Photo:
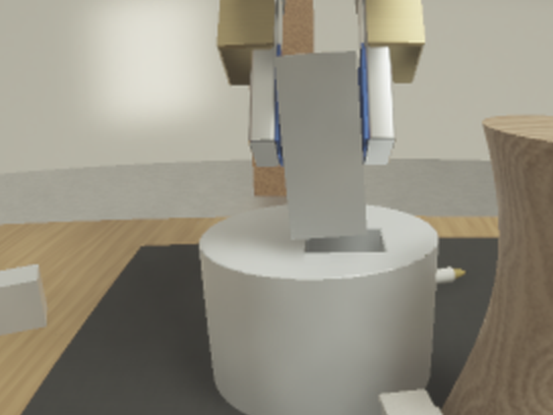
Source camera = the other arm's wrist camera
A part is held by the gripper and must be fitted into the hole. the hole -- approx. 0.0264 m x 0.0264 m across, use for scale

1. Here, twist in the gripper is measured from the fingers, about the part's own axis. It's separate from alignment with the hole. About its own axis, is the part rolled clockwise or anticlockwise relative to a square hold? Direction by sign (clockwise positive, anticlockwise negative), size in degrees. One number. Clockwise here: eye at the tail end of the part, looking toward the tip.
2
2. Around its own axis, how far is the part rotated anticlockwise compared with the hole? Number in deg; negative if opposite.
-1
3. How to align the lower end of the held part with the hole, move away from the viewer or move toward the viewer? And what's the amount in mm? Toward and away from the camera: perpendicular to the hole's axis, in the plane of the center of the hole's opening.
Can't tell exactly from this view: probably between 3 mm away and 13 mm away. I'd look again from closer, or from another side.
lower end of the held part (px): (329, 225)
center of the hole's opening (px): (345, 239)
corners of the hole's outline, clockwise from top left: (308, 228), (380, 227), (385, 251), (305, 252)
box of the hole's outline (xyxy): [305, 227, 385, 252]
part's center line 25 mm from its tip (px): (324, 153)
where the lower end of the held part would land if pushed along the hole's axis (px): (330, 243)
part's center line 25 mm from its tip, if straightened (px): (328, 152)
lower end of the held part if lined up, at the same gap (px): (345, 221)
